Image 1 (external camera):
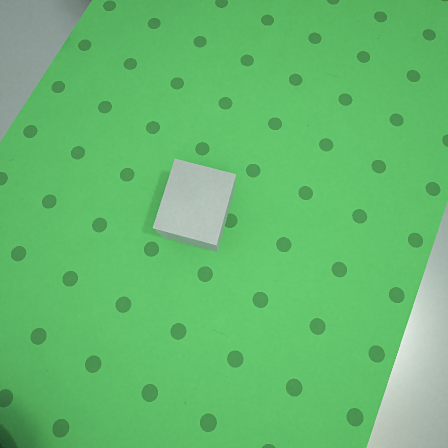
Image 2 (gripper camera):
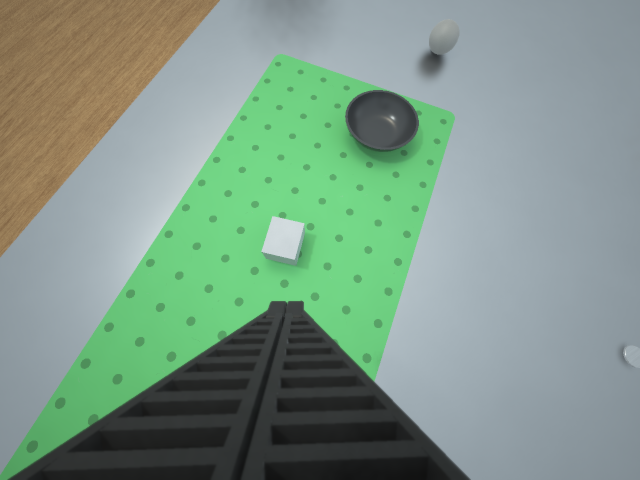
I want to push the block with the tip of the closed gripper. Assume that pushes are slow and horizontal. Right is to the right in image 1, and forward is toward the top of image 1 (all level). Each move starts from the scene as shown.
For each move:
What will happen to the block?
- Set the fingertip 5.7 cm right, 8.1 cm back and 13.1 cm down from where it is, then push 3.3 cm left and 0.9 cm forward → It slides, and turns counterclockwise by about 25° (seen from above).
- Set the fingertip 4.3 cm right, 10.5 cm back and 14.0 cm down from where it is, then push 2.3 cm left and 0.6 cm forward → It slides, and turns clockwise by about 30° (seen from above).
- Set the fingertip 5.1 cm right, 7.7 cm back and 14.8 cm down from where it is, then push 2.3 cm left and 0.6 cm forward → It slides, and turns counterclockwise by about 35° (seen from above).
